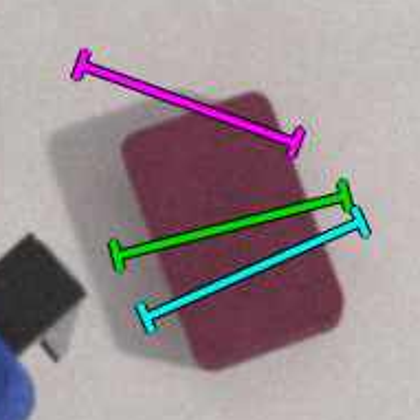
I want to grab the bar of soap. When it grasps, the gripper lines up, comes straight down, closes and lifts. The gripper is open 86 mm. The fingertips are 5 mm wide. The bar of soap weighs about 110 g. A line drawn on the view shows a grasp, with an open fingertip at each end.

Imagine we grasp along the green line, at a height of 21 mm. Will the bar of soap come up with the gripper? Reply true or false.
true
